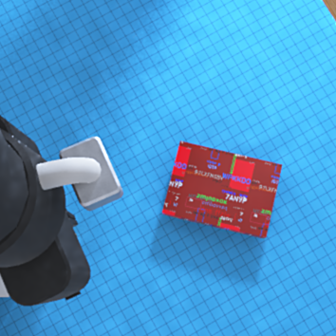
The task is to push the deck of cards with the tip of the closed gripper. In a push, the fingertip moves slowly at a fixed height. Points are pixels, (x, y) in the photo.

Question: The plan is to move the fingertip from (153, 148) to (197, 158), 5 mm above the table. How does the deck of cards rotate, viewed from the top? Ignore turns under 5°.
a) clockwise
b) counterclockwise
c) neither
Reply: a

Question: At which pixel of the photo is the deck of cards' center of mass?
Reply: (222, 190)
